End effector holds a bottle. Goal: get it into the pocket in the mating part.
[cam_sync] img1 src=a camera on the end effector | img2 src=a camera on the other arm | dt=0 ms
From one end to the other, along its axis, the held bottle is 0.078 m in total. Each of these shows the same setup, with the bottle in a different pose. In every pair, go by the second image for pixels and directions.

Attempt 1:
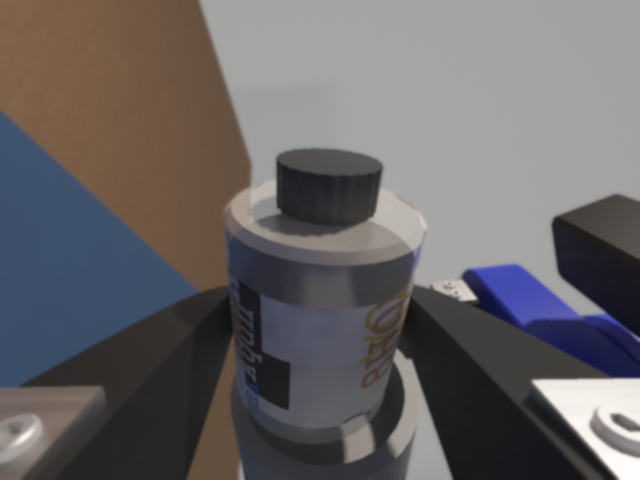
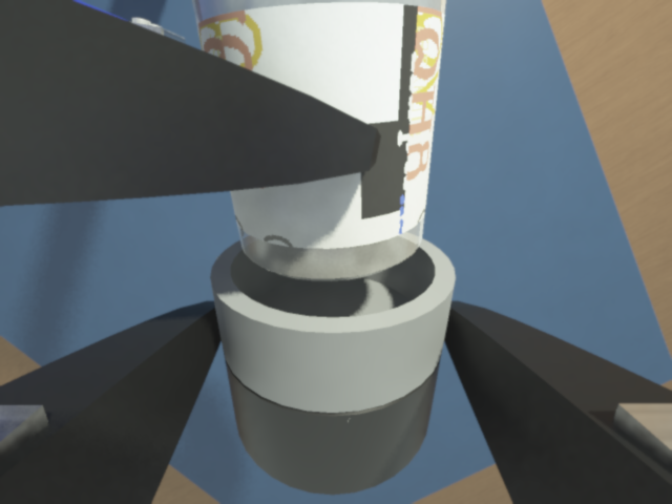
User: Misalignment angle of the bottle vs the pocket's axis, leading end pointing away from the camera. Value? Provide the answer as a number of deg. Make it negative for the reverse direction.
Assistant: 4
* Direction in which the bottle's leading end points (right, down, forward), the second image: [0.04, 0.88, 0.48]
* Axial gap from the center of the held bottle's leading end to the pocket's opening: 5 mm

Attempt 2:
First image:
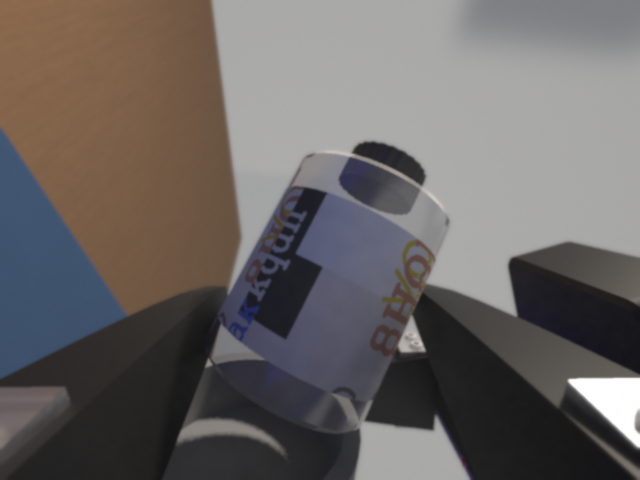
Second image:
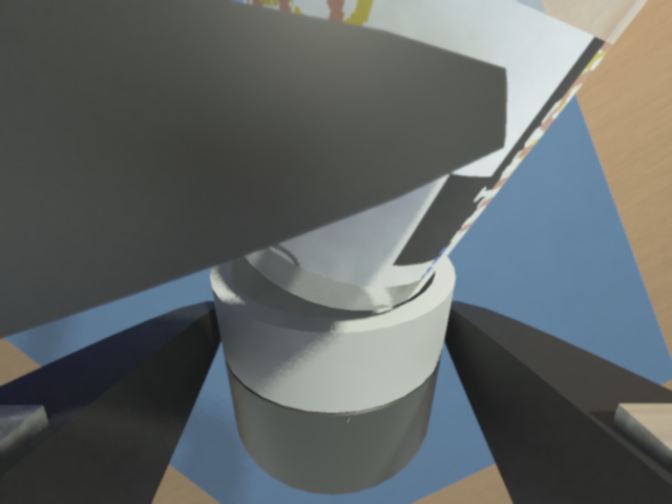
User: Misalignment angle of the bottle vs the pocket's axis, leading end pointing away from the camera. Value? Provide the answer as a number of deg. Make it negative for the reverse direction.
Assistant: 21
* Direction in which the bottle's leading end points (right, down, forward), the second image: [-0.29, 0.68, 0.68]
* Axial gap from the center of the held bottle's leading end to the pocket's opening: 13 mm

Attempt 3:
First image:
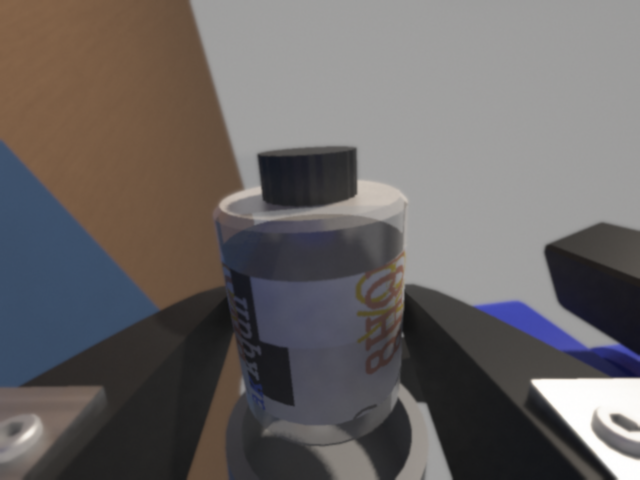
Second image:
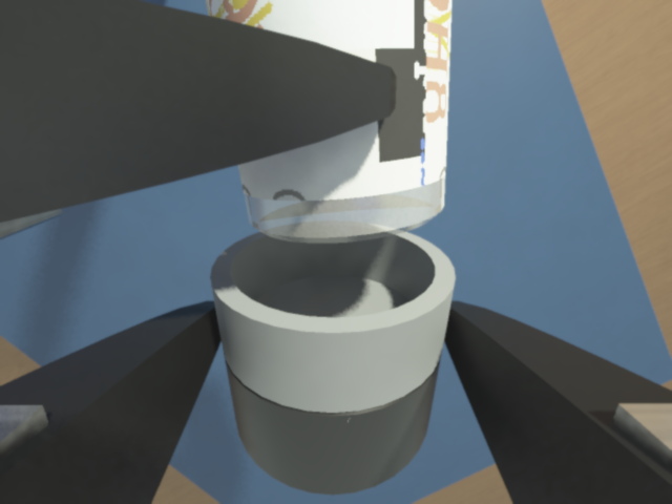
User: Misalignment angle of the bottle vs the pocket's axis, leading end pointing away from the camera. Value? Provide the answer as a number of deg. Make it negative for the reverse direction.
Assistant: -3
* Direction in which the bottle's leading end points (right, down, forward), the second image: [0.09, 0.93, 0.37]
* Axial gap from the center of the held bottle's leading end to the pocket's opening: 14 mm

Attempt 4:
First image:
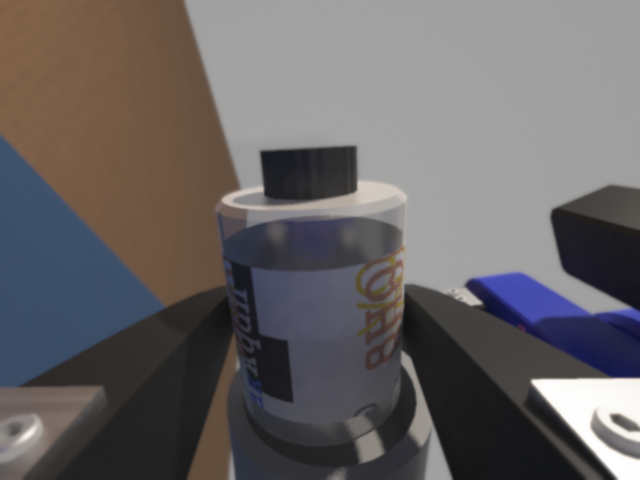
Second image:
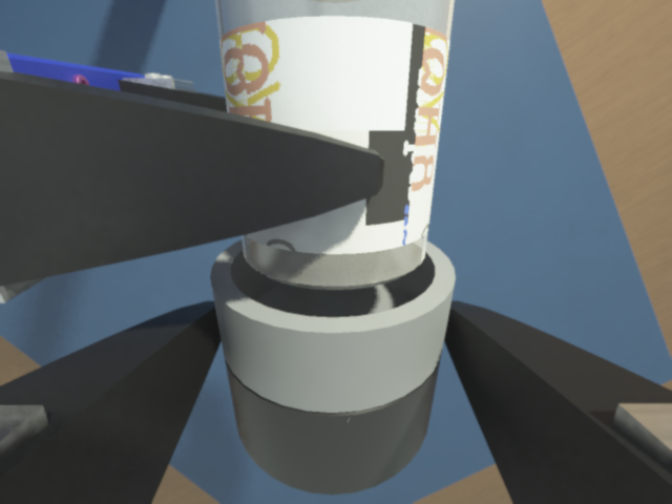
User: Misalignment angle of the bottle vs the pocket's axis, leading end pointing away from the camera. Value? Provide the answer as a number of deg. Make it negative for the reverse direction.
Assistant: -3
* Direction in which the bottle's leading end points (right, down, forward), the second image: [0.00, 0.93, 0.37]
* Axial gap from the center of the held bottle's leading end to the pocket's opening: 1 mm
